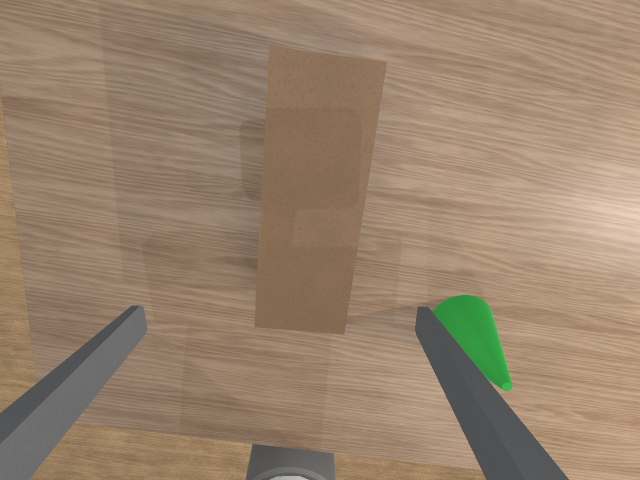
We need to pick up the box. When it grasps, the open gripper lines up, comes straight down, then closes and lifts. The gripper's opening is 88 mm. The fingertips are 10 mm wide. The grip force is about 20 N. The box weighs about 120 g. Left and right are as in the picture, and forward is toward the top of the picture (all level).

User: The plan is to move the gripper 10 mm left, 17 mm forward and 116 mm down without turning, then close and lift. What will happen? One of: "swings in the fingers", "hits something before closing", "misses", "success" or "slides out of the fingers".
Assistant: hits something before closing
